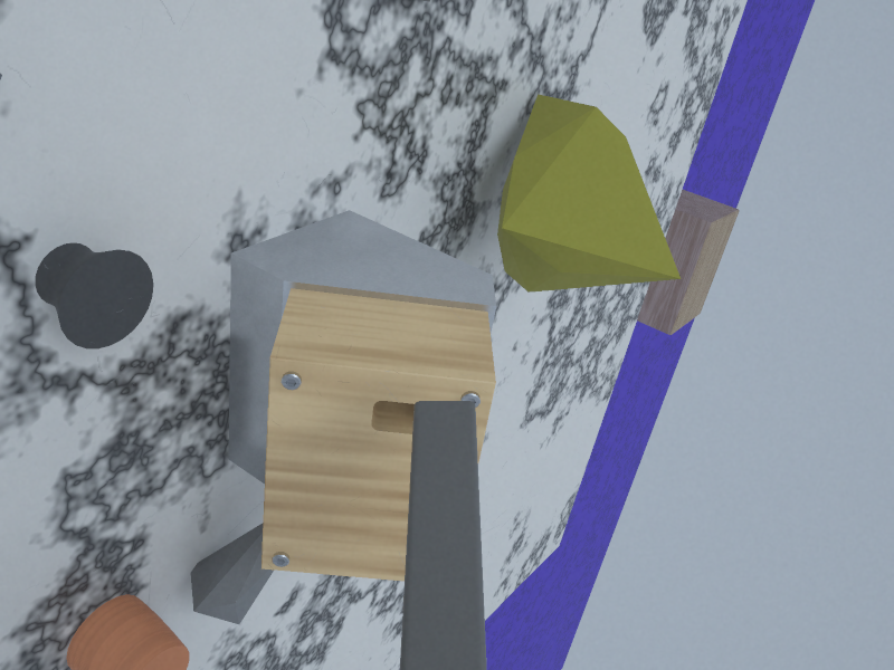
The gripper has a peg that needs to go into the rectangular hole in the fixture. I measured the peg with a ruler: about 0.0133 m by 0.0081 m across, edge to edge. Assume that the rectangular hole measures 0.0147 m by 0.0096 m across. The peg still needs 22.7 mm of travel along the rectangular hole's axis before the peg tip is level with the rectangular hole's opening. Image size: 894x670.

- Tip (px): (444, 415)
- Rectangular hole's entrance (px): (401, 418)
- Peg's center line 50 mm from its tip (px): (443, 606)
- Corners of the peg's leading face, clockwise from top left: (413, 400), (475, 400), (474, 429), (414, 429)
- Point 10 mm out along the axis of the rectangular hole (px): (400, 443)
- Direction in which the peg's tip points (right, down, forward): [0.00, -0.55, 0.83]
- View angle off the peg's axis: 39°
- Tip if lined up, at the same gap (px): (398, 478)
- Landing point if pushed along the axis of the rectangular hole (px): (443, 358)
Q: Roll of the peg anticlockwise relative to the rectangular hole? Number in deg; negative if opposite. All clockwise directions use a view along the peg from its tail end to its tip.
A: 8
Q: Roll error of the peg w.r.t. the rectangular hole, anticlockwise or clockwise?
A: Anticlockwise
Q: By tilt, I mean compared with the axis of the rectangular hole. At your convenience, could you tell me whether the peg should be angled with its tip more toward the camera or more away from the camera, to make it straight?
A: Away
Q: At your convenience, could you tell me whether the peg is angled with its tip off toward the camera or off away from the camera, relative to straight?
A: Toward
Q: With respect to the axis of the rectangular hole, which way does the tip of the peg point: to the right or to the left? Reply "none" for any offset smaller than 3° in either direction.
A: none
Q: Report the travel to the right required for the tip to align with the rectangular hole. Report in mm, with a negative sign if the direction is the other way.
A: -10.1
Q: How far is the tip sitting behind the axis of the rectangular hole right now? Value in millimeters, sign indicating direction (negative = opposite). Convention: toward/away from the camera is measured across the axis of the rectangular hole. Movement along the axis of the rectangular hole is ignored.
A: -18.3
